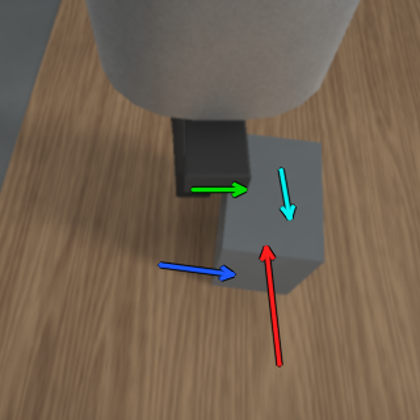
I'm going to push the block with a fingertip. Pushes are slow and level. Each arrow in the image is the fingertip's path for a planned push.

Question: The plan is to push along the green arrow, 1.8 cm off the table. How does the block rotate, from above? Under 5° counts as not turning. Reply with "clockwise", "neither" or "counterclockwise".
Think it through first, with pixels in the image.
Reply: The push goes from (192, 189) to (244, 189).
In the image, it goes mostly right.
The center of mass is at (262, 219). Projected to the push's height, it's at (258, 227).
The push's line passes above the center of mass.
Pushing right, above the center of mass, turns it clockwise.
Answer: clockwise
